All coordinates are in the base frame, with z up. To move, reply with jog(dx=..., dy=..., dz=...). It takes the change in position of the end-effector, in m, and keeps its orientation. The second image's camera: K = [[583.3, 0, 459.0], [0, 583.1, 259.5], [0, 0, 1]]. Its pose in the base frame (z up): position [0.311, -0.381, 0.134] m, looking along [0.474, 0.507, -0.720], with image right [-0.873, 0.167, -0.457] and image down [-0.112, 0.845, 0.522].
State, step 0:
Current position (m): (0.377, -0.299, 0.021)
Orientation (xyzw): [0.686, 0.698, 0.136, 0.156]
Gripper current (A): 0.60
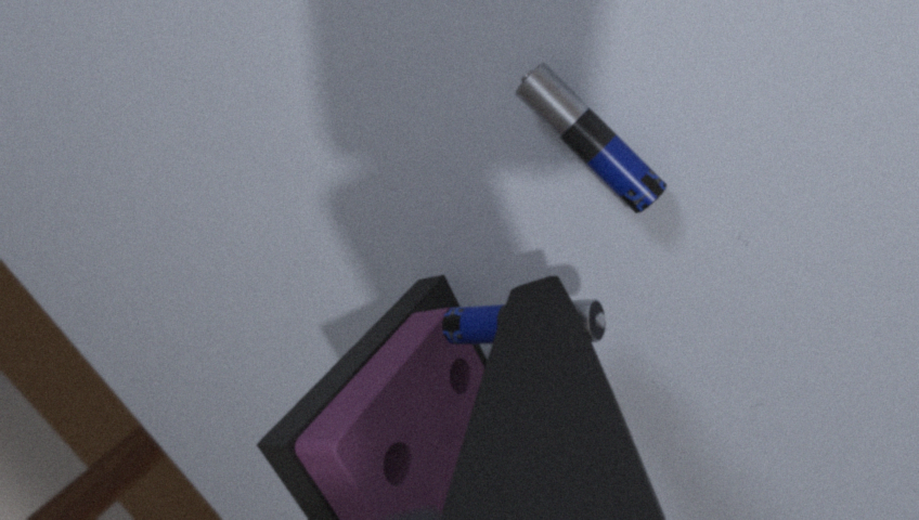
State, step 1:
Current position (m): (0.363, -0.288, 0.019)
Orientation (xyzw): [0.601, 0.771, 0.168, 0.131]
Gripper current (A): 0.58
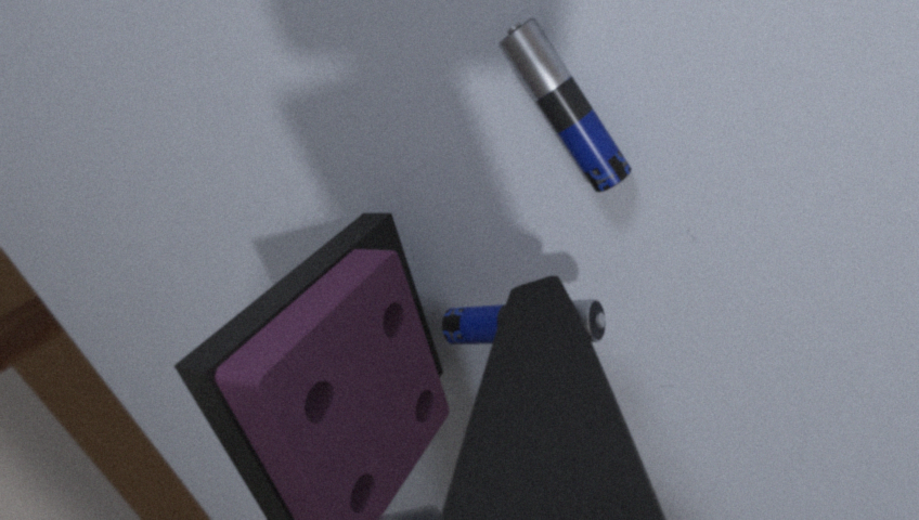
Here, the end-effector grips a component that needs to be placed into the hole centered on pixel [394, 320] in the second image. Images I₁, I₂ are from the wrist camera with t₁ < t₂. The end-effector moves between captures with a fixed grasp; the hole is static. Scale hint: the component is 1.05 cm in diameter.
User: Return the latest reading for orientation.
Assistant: [0.601, 0.771, 0.168, 0.131]

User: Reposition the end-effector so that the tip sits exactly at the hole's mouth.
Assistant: jog(dx=0.020, dy=0.001, dz=0.001)

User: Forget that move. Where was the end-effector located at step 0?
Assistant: (0.377, -0.299, 0.021)
